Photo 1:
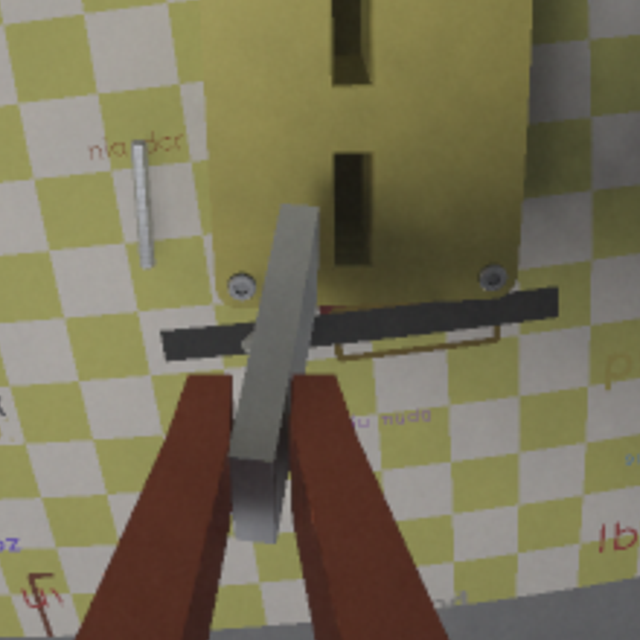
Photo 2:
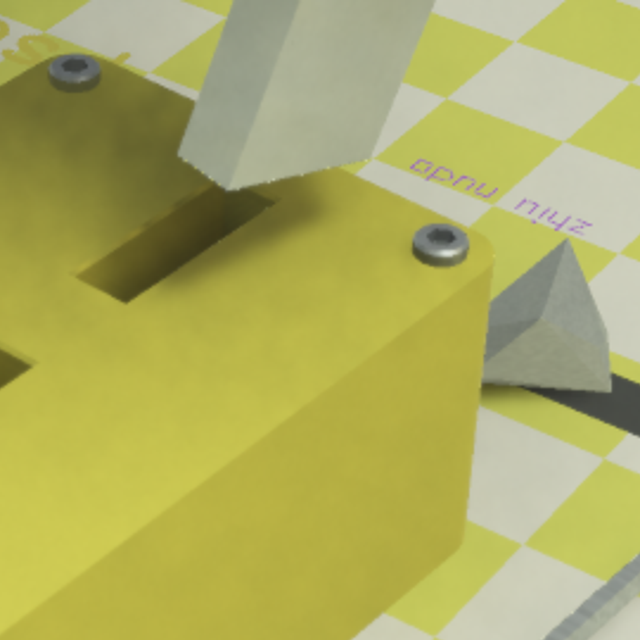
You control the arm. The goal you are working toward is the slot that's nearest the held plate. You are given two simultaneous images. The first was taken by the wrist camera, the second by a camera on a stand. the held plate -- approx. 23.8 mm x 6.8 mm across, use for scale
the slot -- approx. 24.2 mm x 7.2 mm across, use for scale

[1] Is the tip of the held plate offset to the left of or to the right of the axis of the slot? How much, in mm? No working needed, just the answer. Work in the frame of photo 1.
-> Left, 11 mm
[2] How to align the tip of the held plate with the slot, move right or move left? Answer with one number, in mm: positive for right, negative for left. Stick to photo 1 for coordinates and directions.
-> 11
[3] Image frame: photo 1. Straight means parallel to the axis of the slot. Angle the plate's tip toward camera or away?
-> away
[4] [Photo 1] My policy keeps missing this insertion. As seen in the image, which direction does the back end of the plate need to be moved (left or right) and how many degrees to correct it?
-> Right, 11.1 degrees
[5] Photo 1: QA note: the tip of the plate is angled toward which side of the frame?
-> Right
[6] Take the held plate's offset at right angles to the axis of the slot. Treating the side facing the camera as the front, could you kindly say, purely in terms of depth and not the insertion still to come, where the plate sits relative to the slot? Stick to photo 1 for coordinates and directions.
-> Behind it
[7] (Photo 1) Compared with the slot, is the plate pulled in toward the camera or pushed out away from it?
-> Pushed out
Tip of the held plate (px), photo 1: (300, 251)
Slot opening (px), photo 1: (353, 211)
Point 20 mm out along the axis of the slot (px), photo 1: (361, 255)
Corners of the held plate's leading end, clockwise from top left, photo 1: (281, 202), (318, 205), (317, 297), (282, 294)
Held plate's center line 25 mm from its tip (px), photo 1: (281, 352)
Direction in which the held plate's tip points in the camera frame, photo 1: [0.15, -0.61, 0.77]
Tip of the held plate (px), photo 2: (275, 158)
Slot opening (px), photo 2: (176, 235)
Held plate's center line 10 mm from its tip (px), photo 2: (311, 67)
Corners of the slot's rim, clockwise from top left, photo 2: (73, 273), (224, 174), (276, 198), (125, 300)
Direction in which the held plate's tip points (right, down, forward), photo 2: [-0.32, 0.75, 0.58]
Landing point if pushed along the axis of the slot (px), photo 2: (272, 264)
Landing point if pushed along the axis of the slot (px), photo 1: (298, 224)
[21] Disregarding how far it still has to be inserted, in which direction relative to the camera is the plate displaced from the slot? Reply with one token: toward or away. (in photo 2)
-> toward
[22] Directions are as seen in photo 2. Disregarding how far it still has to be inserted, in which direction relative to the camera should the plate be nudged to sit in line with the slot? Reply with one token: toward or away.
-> away
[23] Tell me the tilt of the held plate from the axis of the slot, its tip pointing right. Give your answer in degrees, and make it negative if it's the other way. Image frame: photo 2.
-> -18.5
